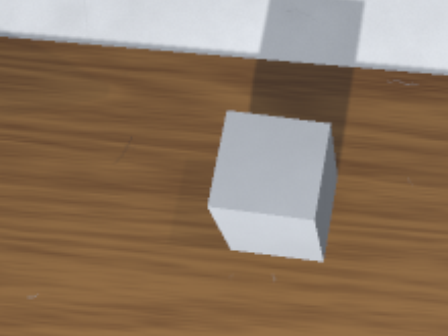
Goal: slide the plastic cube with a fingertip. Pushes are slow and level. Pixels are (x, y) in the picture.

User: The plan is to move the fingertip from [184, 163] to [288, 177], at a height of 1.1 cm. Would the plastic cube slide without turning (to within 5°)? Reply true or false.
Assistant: false

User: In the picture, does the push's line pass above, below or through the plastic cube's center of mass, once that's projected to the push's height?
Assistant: Above it

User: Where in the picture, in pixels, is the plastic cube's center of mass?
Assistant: [277, 190]
